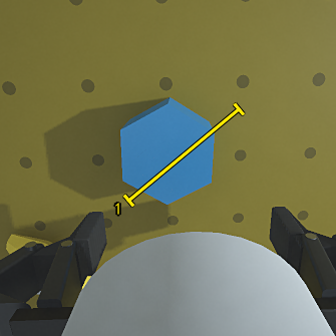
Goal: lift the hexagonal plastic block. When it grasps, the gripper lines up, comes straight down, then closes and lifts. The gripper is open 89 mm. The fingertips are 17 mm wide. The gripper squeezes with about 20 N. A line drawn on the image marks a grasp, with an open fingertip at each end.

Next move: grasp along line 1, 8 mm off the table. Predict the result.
It's held firmly, and lifts cleanly.
